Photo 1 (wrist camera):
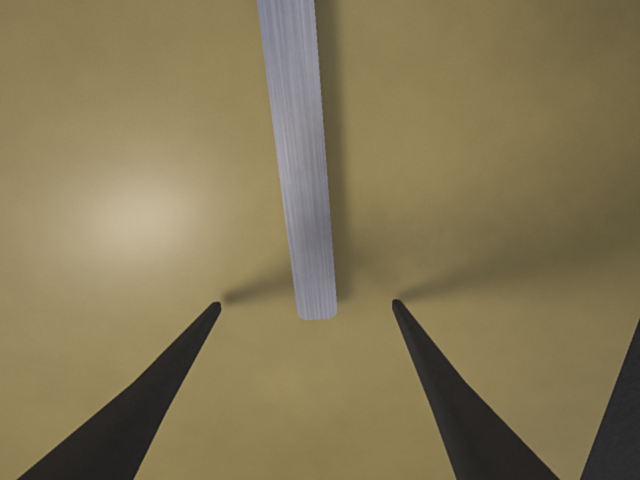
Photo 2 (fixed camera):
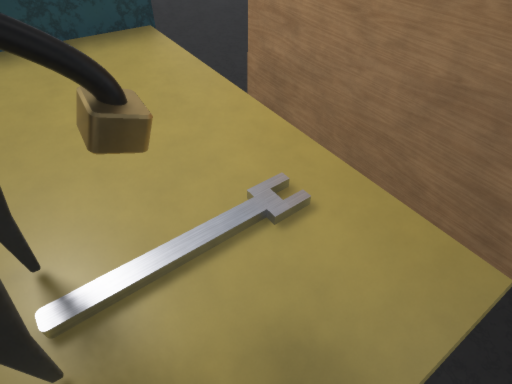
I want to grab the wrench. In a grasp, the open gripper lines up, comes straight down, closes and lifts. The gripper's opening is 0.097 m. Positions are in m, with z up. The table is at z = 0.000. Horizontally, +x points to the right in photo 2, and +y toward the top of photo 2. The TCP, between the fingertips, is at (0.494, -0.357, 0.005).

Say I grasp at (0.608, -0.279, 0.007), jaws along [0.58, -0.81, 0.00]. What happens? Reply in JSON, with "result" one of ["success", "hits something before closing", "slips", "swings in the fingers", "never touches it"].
{"result": "success"}
